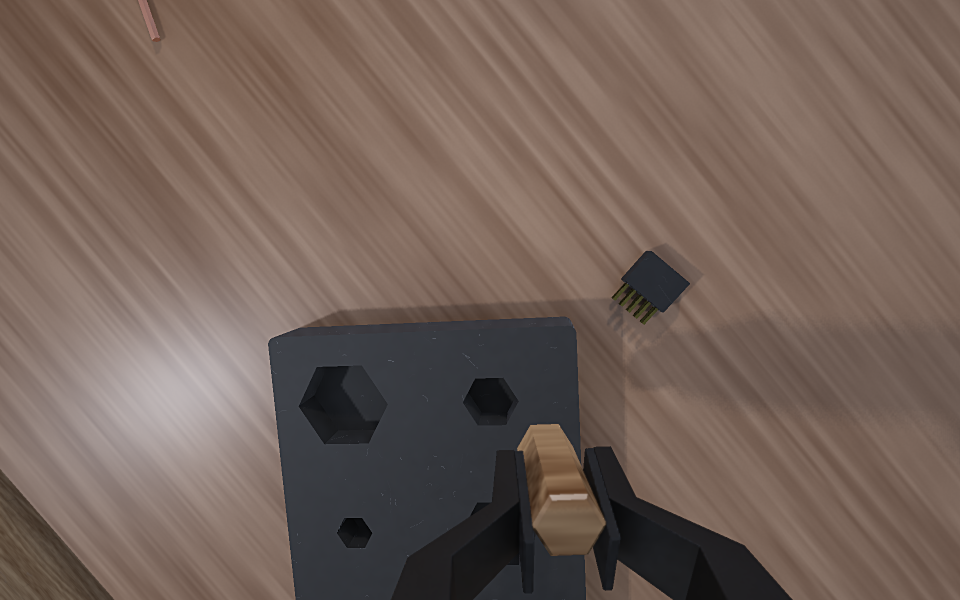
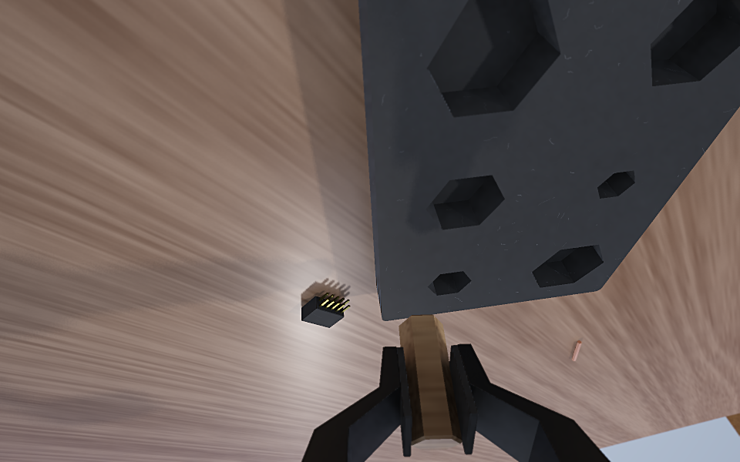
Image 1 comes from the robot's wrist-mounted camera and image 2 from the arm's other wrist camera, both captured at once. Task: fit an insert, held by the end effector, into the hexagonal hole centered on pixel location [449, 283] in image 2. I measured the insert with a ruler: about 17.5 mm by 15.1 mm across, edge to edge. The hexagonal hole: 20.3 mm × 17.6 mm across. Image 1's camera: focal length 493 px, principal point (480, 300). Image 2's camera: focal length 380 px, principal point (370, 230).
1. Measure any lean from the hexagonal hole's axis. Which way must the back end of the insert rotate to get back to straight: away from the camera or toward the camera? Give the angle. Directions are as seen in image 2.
Away from the camera, 3°

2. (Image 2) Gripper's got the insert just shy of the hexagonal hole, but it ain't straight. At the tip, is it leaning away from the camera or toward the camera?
Away

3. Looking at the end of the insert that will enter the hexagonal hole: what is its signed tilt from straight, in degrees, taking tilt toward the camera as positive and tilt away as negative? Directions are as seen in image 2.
-3°

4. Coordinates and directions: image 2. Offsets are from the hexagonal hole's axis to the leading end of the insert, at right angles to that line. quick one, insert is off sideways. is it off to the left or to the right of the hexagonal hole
to the left

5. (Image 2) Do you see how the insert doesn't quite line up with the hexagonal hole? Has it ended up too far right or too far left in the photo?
It's ended up too far left.

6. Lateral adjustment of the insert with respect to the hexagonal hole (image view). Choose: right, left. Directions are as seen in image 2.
Right

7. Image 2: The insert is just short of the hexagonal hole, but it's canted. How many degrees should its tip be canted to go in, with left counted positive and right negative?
+5°

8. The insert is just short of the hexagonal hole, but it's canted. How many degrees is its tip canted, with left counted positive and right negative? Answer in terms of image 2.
-5°

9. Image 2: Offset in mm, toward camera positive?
11.8 mm

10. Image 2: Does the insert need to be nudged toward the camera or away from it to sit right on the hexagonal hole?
Away from it
